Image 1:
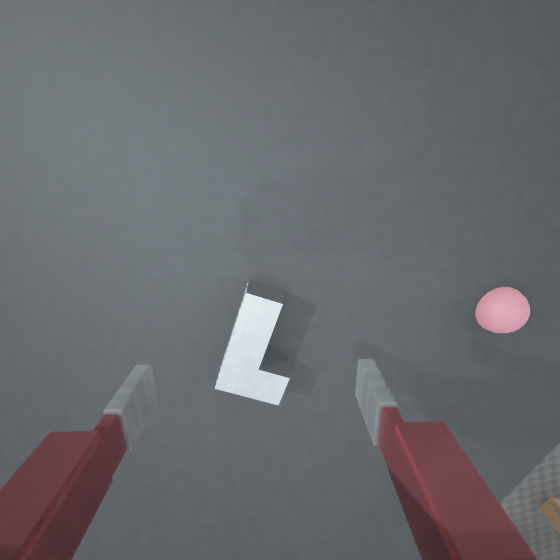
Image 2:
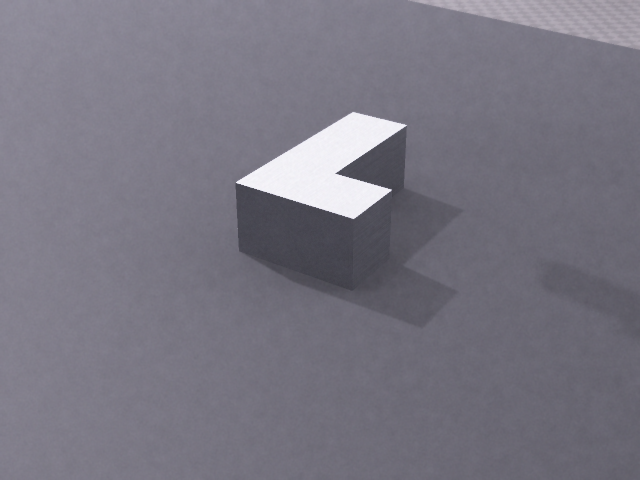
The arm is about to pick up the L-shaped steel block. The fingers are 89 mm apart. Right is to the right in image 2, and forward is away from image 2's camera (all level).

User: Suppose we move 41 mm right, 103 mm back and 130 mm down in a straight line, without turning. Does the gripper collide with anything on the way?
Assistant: Yes.
